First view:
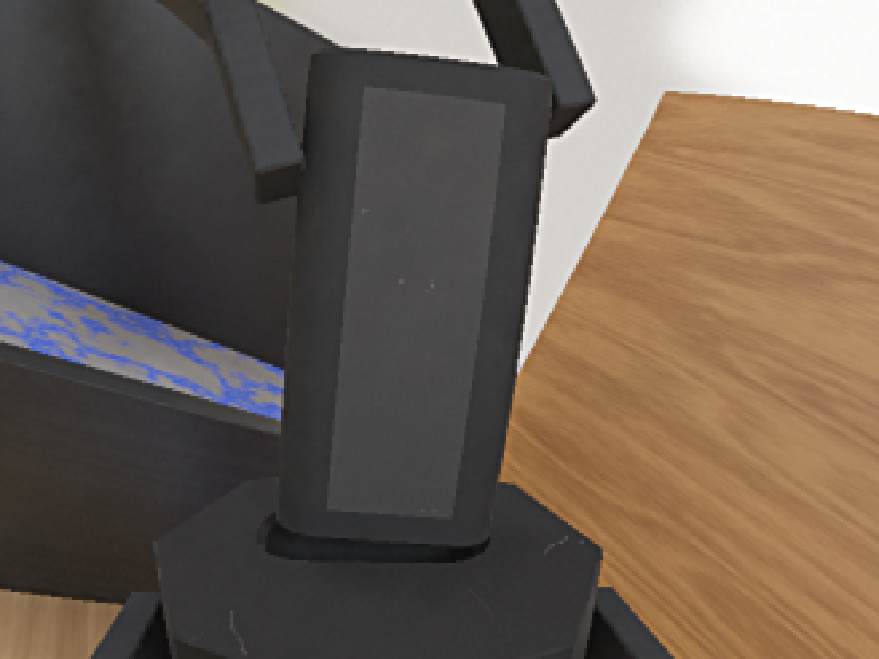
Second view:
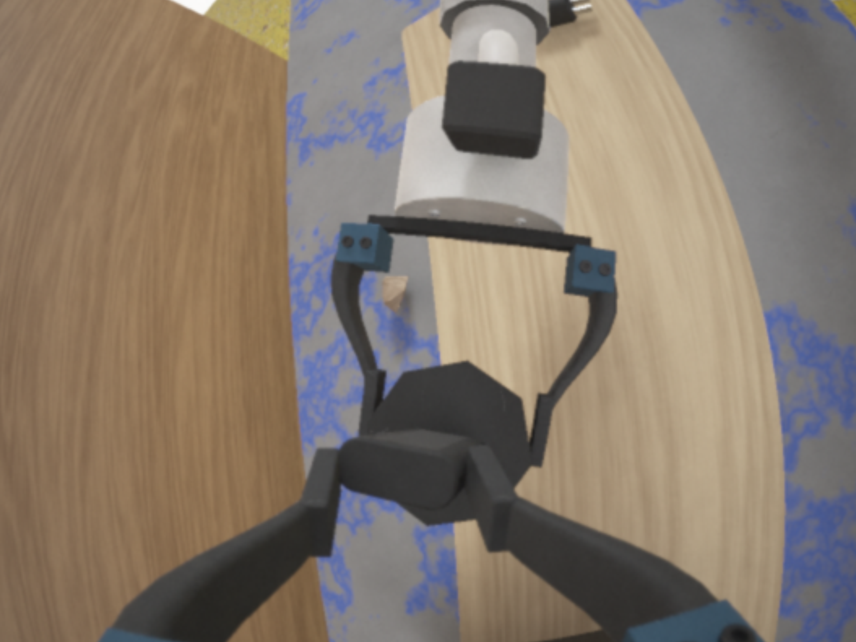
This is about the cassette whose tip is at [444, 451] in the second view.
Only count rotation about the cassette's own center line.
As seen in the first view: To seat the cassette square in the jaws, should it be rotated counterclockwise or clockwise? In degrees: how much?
counterclockwise, 10.4°
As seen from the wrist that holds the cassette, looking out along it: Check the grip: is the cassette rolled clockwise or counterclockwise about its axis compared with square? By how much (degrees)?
clockwise, 10.4°
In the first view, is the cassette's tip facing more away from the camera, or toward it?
away
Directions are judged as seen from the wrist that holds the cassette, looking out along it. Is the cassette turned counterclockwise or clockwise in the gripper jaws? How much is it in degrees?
clockwise, 10.4°
